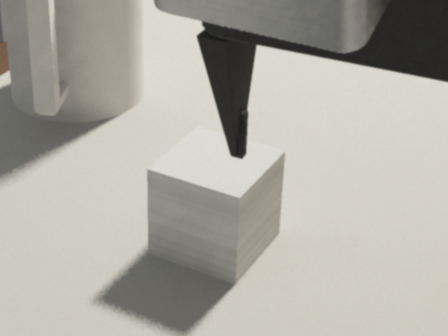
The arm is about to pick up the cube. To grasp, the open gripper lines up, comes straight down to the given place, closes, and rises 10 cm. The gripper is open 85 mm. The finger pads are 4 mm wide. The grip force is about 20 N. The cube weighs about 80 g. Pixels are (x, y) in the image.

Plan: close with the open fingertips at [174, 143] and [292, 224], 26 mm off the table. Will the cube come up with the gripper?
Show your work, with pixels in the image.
Way in: clear.
The fingers overlap it by 18 mm from their tips.
Width at the pads: 48 mm
Once gripped, the pads press on it about 10° from head-on.
Weight: about 80 g
Center of mass: [215, 202], 15 mm horizontally from the middle of where it's gripped
The pads can hold that.
Answer: Yes.
